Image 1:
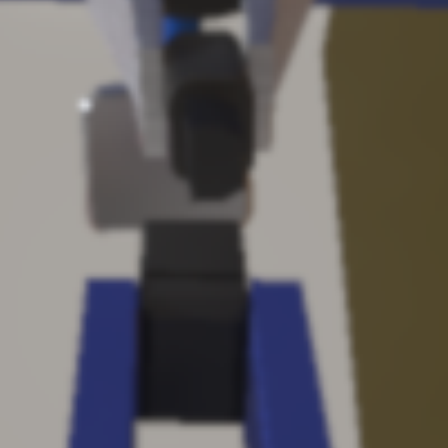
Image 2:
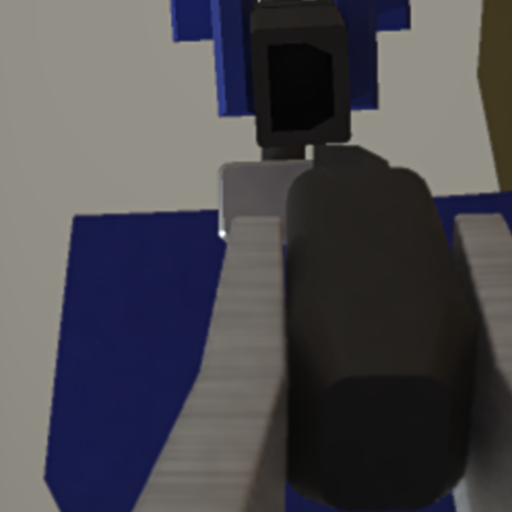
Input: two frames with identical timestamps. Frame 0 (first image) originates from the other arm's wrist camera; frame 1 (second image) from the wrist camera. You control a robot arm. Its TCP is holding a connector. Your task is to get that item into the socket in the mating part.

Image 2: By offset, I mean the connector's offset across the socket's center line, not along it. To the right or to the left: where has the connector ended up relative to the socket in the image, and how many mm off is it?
To the right, 4 mm
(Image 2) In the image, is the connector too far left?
No
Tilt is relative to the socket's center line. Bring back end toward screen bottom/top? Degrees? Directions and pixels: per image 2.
Toward screen top, 2°
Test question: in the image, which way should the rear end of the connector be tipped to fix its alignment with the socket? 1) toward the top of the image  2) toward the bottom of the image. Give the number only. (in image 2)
1
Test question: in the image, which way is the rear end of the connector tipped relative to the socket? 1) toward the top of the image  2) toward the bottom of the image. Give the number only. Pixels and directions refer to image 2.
2
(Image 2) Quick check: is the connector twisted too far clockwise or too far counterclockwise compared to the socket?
clockwise
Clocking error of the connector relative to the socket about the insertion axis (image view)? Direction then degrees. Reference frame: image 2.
CW 3 deg
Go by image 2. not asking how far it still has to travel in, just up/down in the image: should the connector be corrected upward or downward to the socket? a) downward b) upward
b
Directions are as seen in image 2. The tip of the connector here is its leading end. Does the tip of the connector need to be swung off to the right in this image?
No.
